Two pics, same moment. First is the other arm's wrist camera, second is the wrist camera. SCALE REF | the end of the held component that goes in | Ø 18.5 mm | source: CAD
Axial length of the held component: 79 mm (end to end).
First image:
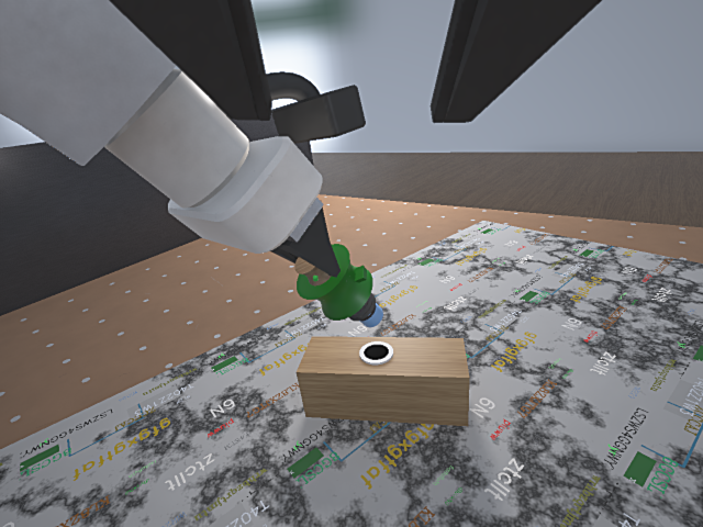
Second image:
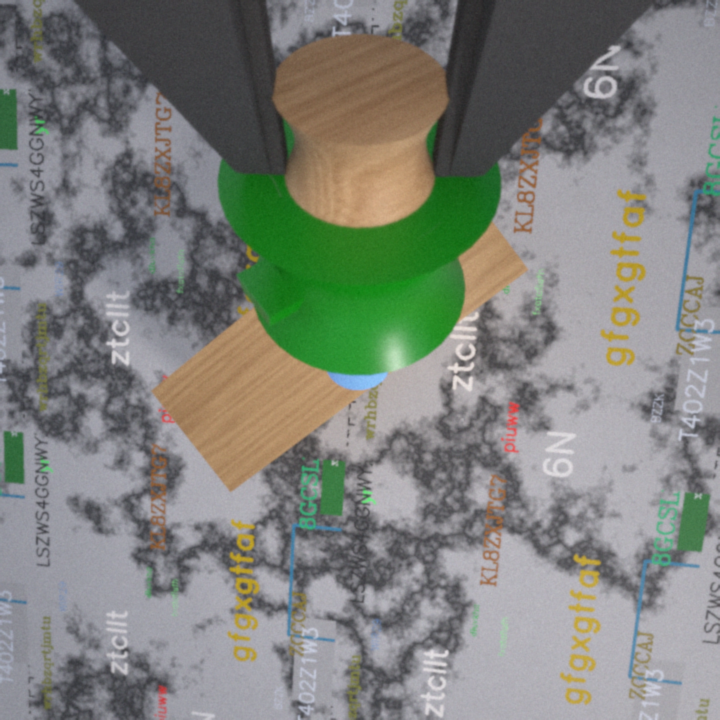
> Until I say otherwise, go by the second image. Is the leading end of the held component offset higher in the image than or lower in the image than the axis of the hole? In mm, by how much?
7.8 mm lower
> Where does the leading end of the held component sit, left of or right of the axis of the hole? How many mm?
7.8 mm right
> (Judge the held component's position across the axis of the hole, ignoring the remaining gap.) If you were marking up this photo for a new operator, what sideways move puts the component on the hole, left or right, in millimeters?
Left, 7.8 mm
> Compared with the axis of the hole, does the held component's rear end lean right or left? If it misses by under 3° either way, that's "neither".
right
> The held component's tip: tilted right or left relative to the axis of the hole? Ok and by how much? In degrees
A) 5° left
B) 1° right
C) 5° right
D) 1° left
A
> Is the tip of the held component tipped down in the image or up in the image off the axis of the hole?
down
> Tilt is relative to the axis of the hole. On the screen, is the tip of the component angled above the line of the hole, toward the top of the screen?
No
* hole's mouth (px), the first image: (376, 351)
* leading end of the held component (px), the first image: (373, 317)
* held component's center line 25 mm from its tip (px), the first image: (355, 300)
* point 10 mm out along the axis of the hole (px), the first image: (375, 341)
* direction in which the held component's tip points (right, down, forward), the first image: [0.56, 0.57, 0.60]
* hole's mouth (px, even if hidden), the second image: (341, 328)
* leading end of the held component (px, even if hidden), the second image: (357, 361)
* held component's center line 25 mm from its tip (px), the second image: (358, 310)
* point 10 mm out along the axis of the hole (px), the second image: (337, 330)
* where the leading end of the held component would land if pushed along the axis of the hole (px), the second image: (365, 352)
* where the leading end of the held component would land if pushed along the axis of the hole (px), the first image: (376, 343)
